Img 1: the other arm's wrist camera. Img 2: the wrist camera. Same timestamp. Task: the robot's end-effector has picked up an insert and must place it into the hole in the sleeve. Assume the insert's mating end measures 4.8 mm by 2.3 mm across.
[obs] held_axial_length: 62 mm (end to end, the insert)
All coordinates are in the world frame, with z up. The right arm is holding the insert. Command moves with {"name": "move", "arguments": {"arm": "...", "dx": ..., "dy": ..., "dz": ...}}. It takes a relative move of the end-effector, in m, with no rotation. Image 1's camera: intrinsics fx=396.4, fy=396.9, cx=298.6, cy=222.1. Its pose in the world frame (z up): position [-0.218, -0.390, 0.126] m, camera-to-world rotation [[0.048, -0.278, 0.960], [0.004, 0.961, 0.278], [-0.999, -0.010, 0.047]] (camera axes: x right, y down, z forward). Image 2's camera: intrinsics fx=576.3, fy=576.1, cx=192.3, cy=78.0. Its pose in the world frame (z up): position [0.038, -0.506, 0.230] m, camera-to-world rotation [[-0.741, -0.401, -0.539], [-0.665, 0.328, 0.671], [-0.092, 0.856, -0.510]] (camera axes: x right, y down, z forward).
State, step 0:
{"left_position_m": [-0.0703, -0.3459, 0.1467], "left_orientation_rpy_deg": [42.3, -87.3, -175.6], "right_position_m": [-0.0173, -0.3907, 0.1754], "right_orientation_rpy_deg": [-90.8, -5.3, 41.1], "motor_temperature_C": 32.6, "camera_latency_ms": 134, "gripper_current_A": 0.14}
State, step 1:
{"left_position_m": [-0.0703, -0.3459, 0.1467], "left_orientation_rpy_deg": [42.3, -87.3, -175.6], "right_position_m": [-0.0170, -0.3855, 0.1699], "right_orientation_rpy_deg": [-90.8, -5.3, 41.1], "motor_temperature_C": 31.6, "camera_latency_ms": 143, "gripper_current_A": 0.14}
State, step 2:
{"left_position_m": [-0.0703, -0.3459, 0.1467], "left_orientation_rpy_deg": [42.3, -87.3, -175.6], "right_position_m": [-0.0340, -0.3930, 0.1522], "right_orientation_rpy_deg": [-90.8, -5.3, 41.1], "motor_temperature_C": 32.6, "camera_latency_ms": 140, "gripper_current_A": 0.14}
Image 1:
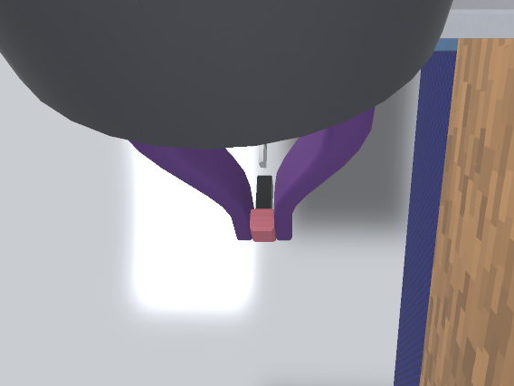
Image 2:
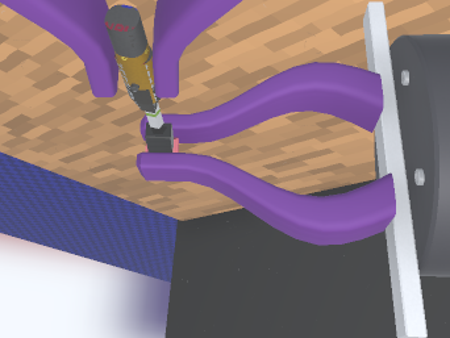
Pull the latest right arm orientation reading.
[-90.8, -5.3, 41.1]
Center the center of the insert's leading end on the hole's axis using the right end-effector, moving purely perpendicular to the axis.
{"name": "move", "arguments": {"arm": "right", "dx": 0.0000, "dy": -0.0001, "dz": -0.0017}}
